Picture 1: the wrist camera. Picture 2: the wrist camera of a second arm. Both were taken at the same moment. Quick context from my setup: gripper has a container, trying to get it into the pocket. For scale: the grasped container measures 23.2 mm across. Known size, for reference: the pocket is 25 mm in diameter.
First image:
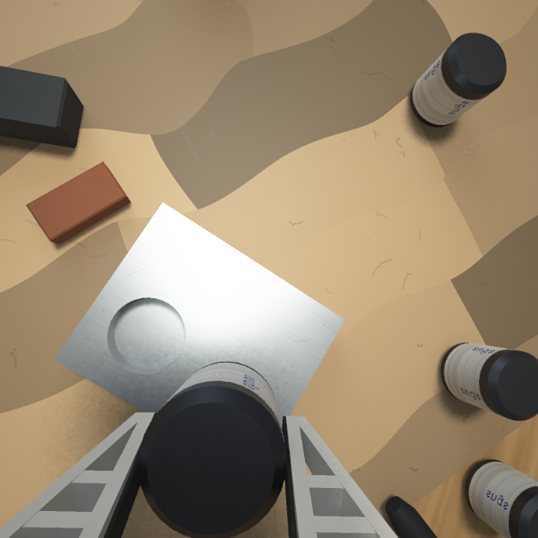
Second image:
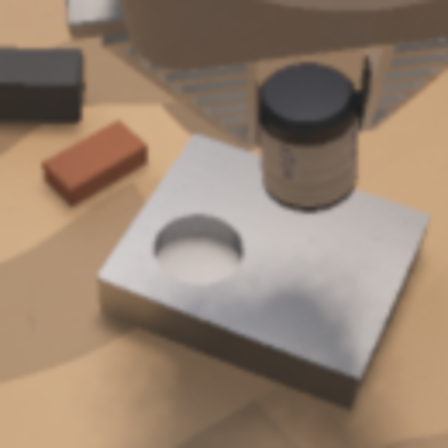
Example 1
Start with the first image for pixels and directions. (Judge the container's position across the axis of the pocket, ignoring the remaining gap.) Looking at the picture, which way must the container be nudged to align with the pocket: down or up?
Up

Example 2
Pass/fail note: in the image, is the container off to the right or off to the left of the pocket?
Off to the right

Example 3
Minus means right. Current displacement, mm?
-25 mm

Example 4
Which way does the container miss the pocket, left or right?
right

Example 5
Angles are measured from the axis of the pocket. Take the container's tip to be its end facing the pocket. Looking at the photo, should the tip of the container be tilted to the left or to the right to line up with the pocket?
To the left.
